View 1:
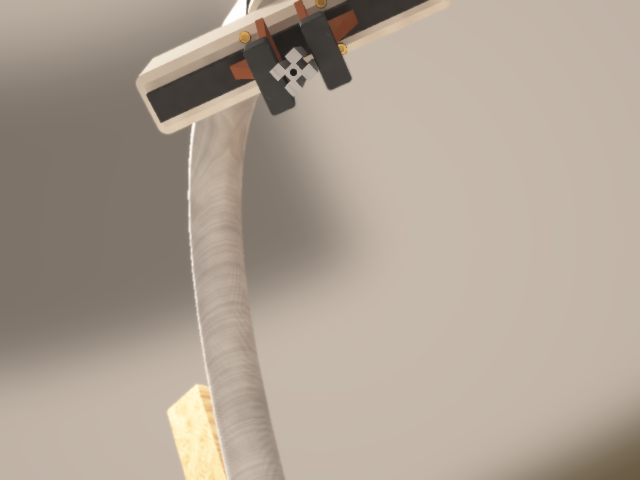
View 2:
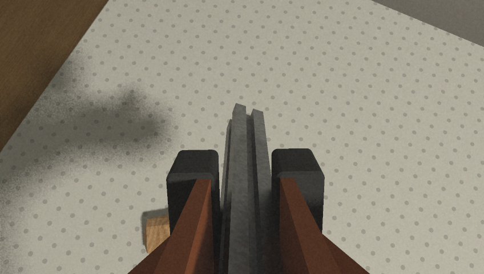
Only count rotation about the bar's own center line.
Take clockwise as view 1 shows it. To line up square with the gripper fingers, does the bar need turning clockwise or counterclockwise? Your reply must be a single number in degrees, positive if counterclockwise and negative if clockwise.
-20
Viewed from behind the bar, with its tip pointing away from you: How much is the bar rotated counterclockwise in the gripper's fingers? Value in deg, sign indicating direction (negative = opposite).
-20
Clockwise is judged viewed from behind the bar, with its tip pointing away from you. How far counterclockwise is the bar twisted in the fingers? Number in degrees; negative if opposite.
-20
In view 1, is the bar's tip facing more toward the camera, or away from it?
Toward
